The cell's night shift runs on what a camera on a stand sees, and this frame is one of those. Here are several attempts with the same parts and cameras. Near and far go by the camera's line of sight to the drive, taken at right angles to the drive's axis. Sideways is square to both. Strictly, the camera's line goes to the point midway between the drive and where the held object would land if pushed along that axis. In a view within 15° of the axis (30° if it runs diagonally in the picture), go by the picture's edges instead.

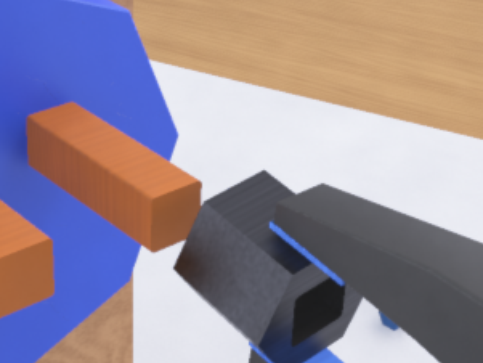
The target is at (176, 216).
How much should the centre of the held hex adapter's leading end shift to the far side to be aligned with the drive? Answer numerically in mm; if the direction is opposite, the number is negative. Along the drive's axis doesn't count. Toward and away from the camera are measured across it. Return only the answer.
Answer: -3

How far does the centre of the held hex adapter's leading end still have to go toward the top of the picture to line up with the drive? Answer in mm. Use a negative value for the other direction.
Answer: -3

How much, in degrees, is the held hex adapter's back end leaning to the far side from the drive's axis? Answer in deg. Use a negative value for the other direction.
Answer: 6
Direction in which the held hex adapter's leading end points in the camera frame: [-0.65, -0.47, 0.60]

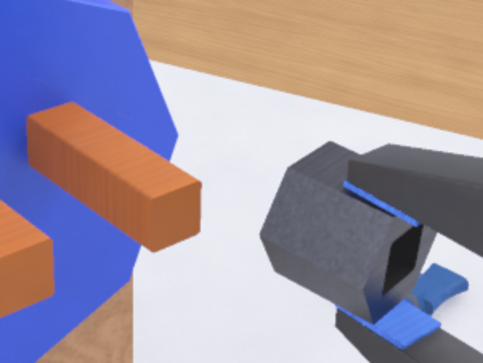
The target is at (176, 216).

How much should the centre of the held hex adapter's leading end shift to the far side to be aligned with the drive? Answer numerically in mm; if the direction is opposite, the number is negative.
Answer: -20

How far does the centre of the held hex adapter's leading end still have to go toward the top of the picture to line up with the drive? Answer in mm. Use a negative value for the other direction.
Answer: -15

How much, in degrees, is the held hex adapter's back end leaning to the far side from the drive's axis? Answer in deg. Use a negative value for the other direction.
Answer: 11
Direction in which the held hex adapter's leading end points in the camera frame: [-0.79, -0.36, 0.50]

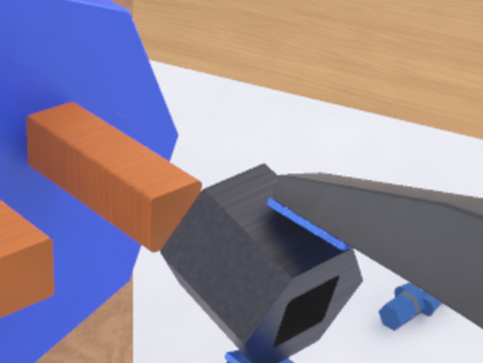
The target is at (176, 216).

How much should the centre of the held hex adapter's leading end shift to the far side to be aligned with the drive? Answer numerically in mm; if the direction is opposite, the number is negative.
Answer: 3

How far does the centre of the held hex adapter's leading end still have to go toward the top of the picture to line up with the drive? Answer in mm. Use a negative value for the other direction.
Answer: -4

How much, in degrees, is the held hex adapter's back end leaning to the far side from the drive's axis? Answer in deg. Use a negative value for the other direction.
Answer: 12
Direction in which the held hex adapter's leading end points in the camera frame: [-0.63, -0.58, 0.51]

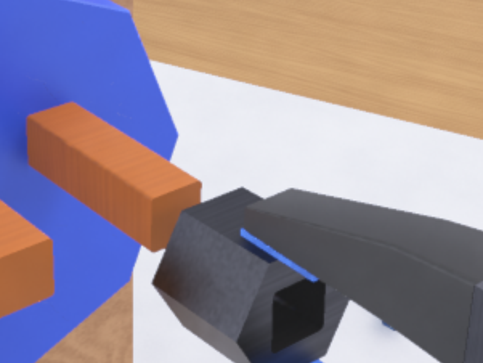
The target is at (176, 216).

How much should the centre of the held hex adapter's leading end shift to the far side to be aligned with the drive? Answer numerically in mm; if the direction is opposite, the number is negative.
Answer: -2

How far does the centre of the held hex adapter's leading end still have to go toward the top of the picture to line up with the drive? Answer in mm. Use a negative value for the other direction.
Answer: 3

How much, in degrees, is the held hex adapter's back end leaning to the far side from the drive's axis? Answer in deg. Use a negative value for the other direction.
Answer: -2
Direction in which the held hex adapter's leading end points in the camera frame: [-0.65, -0.31, 0.69]
